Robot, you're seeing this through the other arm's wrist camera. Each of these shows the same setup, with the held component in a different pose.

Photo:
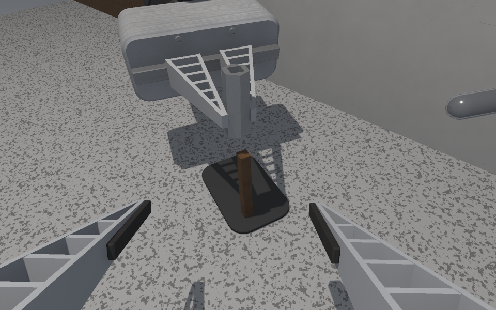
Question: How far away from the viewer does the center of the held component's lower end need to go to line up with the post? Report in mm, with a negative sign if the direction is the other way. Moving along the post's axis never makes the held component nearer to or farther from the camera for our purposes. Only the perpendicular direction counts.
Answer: -6.0

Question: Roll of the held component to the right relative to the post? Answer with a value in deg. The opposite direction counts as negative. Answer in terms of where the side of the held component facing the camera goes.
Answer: -7

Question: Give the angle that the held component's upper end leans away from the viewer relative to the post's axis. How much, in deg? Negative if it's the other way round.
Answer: 1

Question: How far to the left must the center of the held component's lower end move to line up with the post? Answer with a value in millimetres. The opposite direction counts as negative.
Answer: -2.8

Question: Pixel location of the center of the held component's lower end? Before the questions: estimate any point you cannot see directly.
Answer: (236, 132)

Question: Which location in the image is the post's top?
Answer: (243, 154)

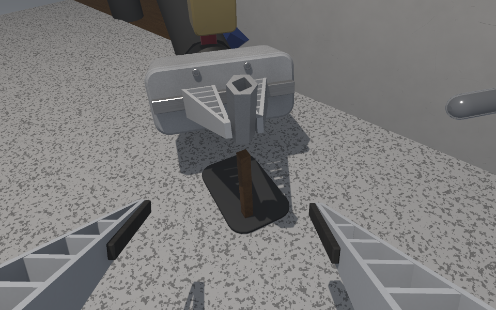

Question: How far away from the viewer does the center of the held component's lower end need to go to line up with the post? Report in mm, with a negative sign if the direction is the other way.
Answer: -1.2

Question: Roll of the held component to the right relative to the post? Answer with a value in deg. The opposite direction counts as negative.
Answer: 5

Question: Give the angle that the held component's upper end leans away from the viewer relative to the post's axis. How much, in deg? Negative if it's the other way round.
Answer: -15

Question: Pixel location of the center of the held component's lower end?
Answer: (242, 134)

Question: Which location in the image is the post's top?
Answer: (243, 154)

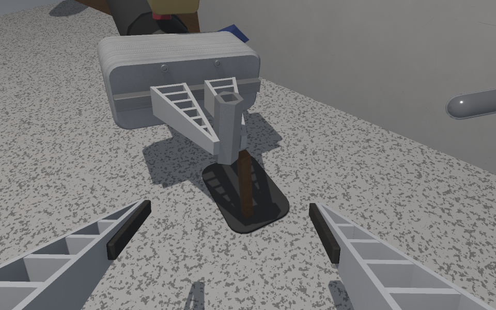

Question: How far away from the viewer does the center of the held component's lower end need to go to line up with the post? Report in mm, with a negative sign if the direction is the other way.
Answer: 3.9

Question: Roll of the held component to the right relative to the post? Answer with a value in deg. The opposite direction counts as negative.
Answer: -1

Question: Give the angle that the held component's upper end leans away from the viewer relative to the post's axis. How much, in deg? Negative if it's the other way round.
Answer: 3

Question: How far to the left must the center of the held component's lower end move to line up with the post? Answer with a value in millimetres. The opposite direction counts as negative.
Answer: -10.1

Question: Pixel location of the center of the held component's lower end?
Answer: (225, 157)

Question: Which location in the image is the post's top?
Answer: (243, 154)

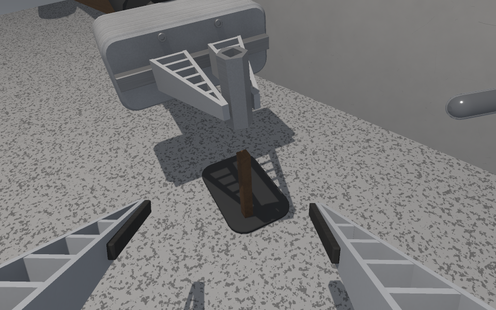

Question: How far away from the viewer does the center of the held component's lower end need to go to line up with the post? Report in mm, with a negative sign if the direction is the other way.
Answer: 2.3

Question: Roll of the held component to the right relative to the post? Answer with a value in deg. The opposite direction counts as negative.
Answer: 13

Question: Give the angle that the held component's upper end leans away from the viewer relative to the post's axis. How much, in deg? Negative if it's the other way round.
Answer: -1

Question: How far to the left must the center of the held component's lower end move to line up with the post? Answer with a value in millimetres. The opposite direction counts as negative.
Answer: -0.8

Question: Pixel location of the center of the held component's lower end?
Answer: (239, 122)

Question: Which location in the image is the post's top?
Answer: (243, 154)

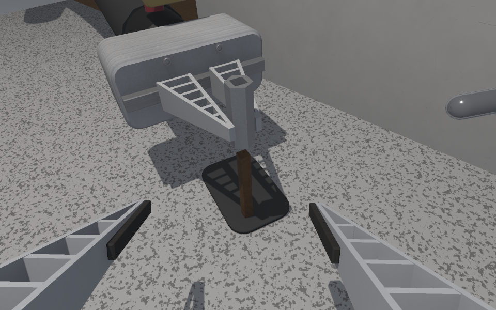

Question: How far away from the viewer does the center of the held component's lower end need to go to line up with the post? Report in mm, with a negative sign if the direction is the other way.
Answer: -0.2

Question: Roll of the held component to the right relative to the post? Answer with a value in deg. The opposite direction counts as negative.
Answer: 0

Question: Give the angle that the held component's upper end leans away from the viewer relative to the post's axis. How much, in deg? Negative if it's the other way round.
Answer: 0

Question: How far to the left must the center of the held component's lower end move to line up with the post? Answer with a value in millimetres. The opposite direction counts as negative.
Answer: -0.1

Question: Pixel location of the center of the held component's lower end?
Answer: (242, 142)

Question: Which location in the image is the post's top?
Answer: (243, 154)

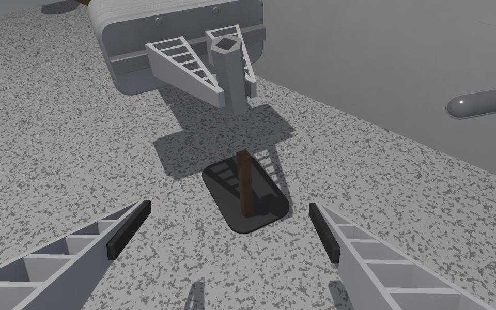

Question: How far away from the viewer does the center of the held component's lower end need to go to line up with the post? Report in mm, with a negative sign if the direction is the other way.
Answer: -5.0

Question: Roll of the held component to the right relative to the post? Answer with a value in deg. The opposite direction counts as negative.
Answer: 28

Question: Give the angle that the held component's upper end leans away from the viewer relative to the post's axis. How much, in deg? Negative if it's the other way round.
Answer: -13

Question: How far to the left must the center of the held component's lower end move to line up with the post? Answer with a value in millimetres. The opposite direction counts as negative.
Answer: -2.2

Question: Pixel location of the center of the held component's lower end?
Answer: (235, 106)

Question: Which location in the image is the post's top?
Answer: (243, 154)

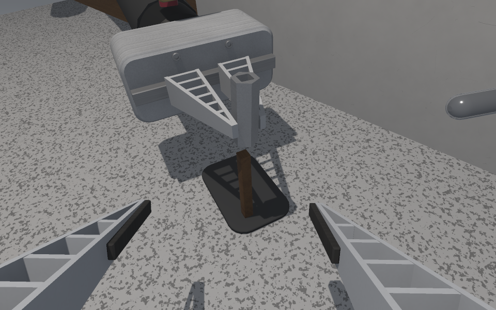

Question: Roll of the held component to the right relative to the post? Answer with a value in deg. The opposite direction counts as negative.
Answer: -1

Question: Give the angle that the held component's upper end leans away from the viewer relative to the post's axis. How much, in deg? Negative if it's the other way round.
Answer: 2

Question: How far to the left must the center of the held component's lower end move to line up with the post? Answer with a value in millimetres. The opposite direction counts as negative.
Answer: 1.5

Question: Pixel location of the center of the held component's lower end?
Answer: (245, 140)

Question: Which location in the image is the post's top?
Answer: (243, 154)

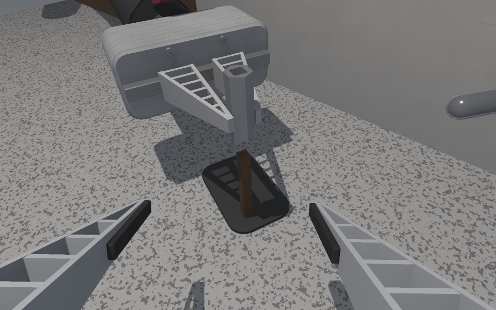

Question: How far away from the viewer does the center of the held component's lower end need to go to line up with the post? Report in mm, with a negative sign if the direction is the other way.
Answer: 0.0

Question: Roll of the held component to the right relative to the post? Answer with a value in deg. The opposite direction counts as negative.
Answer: 0

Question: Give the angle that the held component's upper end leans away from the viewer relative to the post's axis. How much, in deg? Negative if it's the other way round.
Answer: 0

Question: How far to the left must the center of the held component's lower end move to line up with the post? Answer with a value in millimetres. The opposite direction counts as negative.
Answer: 0.0

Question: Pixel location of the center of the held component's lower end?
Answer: (242, 135)

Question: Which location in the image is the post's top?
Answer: (243, 154)
